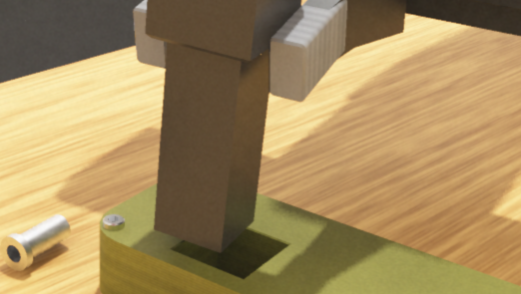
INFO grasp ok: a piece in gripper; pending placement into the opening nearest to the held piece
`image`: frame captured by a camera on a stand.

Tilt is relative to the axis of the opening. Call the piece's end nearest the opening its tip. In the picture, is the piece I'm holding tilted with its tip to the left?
Yes
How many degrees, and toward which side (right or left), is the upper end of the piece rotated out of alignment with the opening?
2° to the right
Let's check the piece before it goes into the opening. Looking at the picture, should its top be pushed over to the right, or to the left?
Left
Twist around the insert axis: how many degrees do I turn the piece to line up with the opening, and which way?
8°, clockwise
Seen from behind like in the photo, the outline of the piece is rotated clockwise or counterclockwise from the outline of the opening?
counterclockwise
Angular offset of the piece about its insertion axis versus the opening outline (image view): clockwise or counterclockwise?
counterclockwise
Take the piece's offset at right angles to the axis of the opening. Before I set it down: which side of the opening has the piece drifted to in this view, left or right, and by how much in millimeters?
Left, 6.3 millimeters
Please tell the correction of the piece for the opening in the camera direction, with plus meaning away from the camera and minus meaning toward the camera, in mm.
-2.8 mm
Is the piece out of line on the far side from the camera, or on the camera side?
On the far side from the camera, 2.8 mm.
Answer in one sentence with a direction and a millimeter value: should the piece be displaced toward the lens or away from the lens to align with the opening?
It should be displaced 2.8 mm toward the lens.
